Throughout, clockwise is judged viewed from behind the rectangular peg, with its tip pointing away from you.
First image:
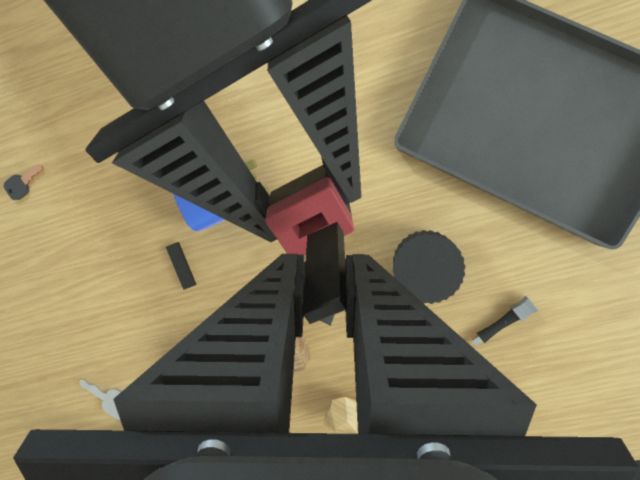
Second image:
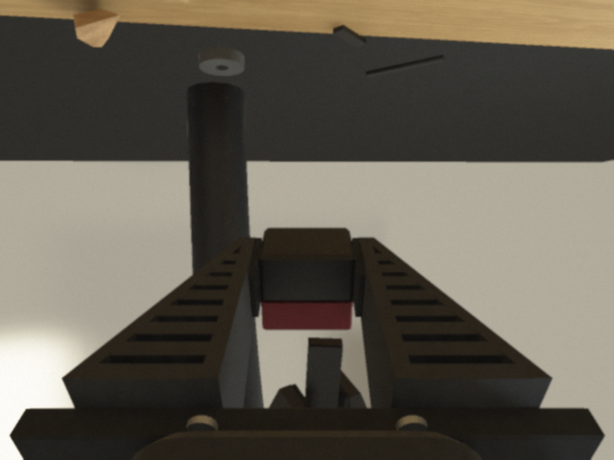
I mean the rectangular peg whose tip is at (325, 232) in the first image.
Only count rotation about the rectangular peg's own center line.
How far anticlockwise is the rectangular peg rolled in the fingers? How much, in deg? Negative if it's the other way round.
29

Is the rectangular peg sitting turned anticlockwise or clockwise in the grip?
Anticlockwise
